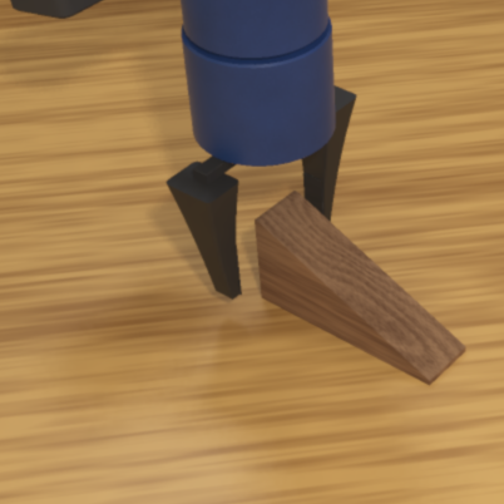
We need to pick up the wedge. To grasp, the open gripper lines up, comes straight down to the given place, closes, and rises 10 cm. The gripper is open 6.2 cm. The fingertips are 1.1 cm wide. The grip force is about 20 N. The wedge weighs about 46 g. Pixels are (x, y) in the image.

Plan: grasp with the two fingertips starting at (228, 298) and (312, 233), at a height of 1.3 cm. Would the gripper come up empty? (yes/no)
no
